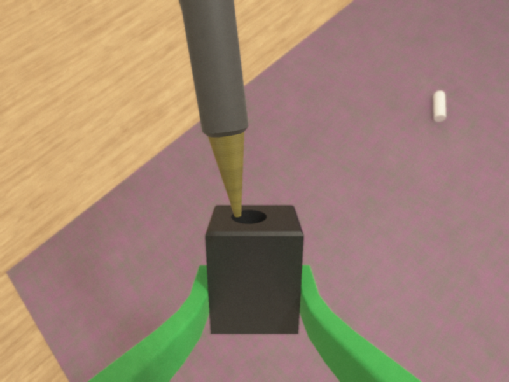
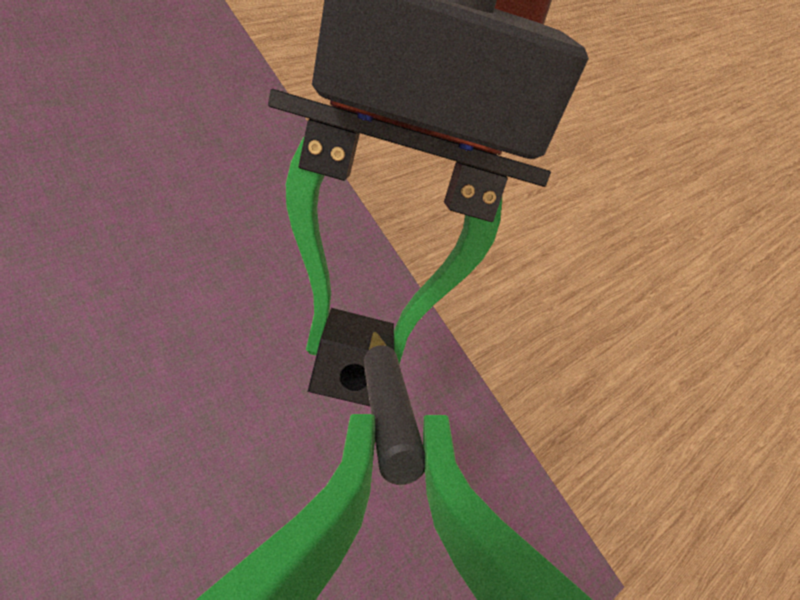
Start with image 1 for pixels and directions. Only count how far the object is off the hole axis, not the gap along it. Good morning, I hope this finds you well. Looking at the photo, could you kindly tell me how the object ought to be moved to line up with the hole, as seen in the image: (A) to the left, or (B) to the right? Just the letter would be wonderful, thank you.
B
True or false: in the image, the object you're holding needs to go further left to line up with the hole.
False
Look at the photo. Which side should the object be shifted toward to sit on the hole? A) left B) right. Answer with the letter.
B
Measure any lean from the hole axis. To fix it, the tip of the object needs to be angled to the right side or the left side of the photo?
It needs to be angled to the left side.
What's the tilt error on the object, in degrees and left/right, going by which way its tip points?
6.4° right
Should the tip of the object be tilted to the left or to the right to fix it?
The tip should be tilted to the left.
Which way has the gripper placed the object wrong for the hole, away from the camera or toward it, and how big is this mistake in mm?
Toward the camera, 22.7 mm.
